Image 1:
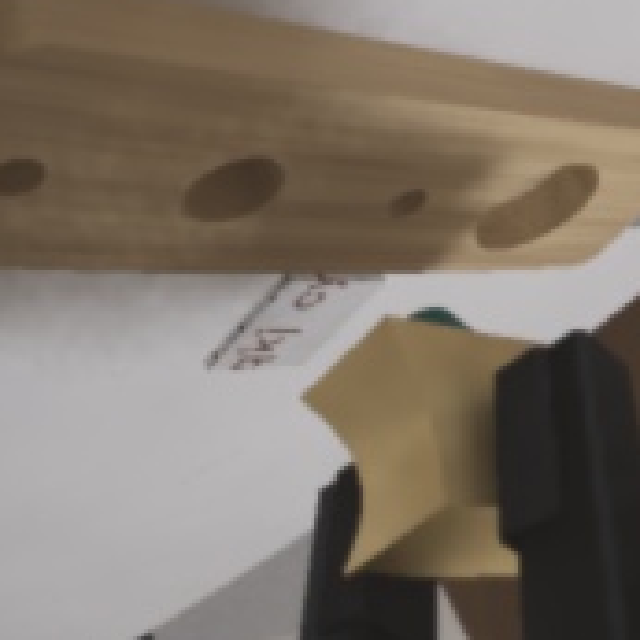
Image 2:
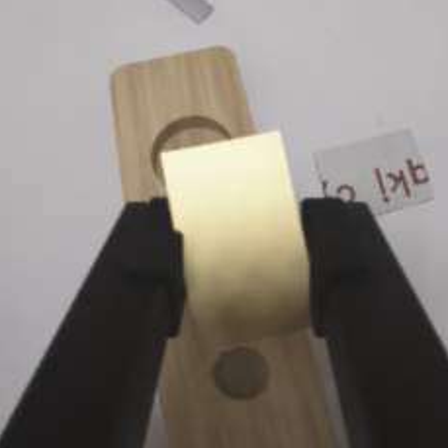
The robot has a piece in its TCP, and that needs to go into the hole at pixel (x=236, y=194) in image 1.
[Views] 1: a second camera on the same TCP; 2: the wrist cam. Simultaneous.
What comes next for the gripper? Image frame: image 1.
Swing the piece's rear end 8° right and 10° to the far side, pivoting on its tip. Move the piece 17.2 mm left and 29.9 mm to the near side. Then push it straight in.
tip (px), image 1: (426, 321)
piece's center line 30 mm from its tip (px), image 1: (484, 496)
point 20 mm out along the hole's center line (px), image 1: (288, 321)
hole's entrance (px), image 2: (240, 373)
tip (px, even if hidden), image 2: (242, 237)
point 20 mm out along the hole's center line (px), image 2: (236, 377)
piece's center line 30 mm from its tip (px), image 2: (240, 240)
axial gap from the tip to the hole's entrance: 16.2 mm
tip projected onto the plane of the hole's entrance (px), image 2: (244, 248)
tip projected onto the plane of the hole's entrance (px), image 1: (384, 236)
